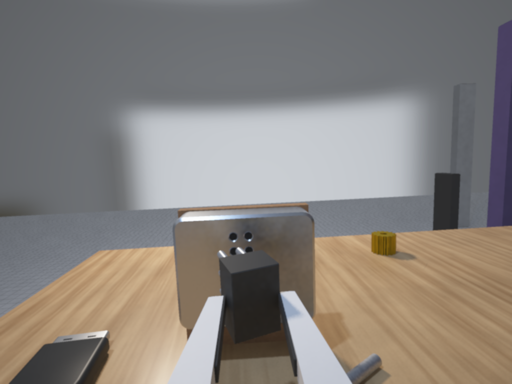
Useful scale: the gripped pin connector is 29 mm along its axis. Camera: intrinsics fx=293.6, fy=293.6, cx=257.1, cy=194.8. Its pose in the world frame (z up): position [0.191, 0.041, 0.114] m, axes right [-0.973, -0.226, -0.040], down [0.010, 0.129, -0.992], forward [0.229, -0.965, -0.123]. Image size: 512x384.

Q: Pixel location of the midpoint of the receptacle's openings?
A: (241, 251)
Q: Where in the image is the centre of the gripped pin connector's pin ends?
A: (231, 270)
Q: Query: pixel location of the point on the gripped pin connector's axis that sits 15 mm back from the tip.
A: (243, 285)
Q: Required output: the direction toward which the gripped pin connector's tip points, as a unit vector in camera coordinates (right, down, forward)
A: [-0.38, -0.14, 0.91]
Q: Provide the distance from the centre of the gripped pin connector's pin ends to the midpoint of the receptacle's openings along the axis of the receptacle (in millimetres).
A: 30.7
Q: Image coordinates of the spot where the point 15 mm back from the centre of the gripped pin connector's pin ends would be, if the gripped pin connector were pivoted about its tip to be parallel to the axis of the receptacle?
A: (229, 285)
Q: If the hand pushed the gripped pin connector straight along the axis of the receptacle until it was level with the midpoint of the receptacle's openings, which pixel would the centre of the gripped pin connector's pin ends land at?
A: (233, 248)
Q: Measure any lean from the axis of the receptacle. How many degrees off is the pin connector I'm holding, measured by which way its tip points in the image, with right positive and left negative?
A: -20°
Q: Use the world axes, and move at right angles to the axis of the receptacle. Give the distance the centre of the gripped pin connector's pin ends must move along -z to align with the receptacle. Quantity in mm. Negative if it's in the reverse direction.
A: 1.7
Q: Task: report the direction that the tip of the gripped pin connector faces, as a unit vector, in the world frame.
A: [0.58, -0.81, 0.05]
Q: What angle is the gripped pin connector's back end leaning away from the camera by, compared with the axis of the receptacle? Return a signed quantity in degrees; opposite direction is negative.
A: 0
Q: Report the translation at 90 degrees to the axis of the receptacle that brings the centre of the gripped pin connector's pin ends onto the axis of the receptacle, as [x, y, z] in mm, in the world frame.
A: [-3.9, -1.1, -1.7]
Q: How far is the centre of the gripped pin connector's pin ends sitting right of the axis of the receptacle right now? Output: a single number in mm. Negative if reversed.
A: -4.2
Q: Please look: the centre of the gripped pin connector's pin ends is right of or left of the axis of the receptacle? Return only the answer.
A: left
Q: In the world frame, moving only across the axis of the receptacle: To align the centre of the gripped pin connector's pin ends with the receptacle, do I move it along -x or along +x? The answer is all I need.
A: -x
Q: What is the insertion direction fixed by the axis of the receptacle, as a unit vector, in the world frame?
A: [0.27, -0.96, 0.00]
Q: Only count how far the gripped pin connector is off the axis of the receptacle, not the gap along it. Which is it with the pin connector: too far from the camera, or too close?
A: Too close to the camera, 1.2 mm.
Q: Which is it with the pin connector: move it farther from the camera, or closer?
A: Move it farther from the camera, 1.2 mm.
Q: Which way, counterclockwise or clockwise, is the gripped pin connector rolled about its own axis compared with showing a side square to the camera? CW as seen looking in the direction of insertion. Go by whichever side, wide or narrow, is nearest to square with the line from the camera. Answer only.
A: clockwise
